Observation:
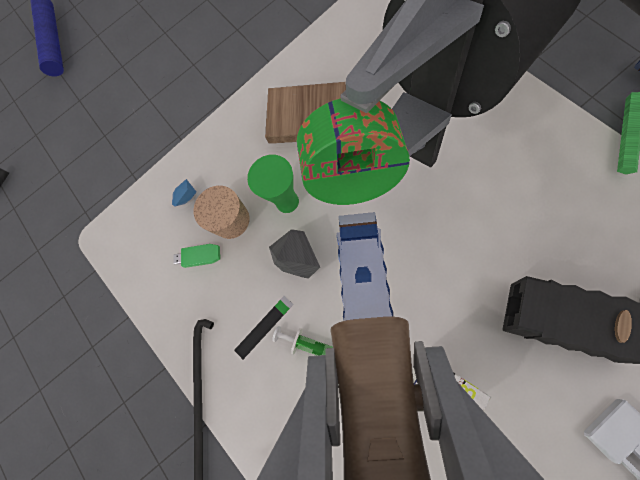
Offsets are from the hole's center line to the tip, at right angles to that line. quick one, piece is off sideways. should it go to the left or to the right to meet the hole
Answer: to the right
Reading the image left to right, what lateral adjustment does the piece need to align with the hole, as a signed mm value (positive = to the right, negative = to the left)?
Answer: +4.0 mm
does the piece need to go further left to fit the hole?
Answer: no
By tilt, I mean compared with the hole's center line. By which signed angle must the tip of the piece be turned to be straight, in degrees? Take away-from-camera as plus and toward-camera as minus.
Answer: -4°
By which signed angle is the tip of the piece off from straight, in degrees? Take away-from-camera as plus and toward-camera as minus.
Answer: +4°
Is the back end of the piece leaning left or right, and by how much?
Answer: Left, 5°
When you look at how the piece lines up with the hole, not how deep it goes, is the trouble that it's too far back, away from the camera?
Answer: Yes
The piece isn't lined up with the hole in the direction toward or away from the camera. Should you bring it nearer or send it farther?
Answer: Nearer
